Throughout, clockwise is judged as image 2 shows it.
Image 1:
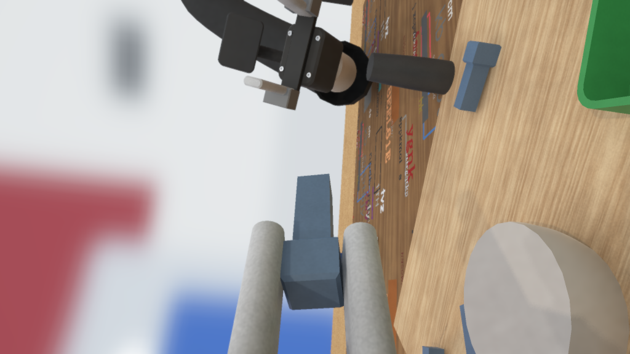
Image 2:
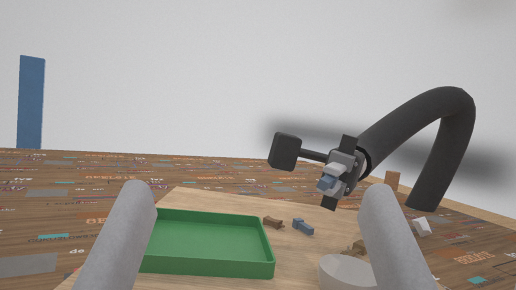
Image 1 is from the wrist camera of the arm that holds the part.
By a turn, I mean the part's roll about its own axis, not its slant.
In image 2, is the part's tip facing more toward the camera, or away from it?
toward

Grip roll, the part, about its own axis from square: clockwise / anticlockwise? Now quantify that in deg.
8° clockwise

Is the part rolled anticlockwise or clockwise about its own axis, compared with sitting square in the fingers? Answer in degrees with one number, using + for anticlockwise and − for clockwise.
-8
